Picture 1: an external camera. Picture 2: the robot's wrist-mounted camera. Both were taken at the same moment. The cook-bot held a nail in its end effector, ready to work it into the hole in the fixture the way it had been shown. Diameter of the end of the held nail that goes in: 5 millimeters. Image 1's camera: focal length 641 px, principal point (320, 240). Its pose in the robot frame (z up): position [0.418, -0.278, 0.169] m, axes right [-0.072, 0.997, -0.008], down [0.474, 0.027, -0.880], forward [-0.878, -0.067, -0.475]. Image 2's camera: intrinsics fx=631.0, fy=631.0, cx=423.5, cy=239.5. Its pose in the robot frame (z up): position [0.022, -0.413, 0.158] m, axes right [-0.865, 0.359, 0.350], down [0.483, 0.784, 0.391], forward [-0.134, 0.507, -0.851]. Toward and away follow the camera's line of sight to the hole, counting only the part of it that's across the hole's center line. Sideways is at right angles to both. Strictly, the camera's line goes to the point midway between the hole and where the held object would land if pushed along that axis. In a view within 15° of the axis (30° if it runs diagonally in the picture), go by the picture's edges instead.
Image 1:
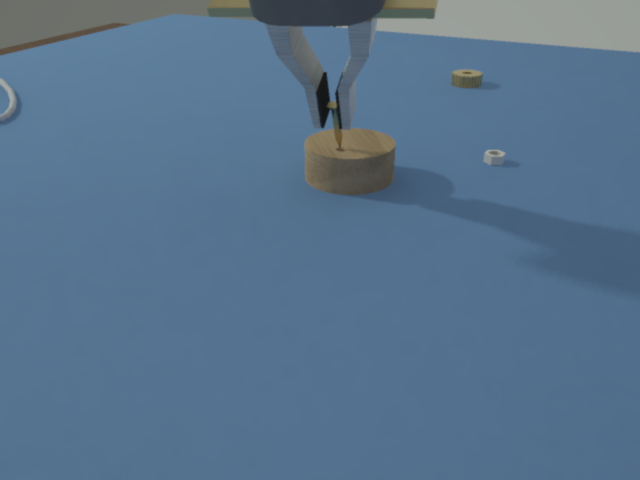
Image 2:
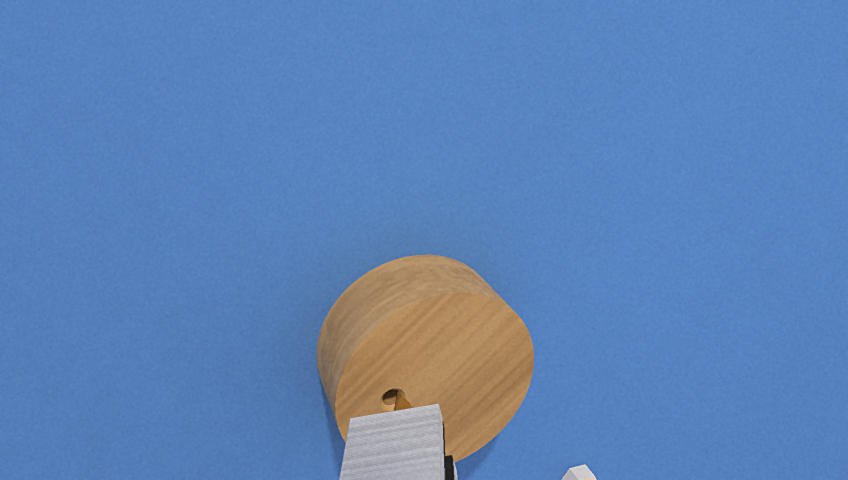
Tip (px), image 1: (340, 147)
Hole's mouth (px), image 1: (341, 149)
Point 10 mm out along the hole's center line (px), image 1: (341, 134)
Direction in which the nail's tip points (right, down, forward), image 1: [0.13, 0.81, 0.57]
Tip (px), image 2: (398, 393)
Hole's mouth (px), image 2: (392, 399)
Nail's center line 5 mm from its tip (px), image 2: (401, 404)
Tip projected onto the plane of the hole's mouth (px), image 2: (398, 392)
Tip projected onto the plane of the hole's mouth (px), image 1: (340, 148)

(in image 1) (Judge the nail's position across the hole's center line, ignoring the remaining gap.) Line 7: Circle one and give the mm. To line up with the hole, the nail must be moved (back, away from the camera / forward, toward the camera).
Forward, toward the camera, 2.3 mm

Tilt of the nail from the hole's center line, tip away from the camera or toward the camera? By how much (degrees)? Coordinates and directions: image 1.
Away, 7°

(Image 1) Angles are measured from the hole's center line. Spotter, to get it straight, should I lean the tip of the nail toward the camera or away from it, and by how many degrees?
Toward the camera, 7°

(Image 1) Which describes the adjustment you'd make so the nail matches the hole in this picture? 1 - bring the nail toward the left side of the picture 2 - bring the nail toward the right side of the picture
2

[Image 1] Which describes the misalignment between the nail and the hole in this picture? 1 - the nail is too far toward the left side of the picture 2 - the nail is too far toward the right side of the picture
1

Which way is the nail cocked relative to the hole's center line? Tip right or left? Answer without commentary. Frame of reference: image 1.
Right

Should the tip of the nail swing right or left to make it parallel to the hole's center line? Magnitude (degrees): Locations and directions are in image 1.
Left, 7°
